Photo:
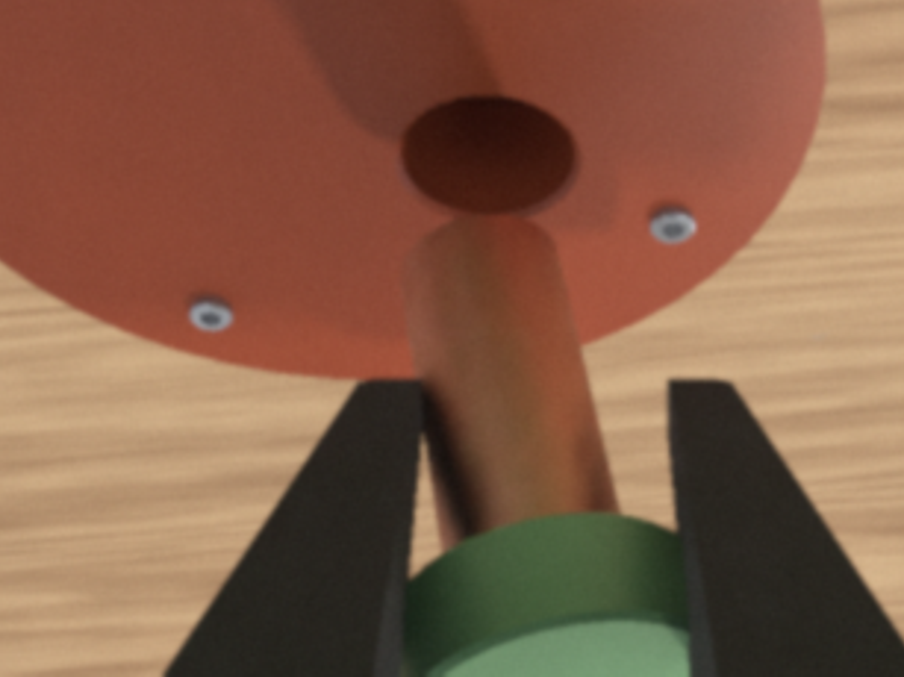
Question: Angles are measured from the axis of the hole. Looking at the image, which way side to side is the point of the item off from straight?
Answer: Left
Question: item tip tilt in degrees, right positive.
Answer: -10
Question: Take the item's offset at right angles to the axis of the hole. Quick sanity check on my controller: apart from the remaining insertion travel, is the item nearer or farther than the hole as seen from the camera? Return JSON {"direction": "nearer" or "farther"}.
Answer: {"direction": "farther"}
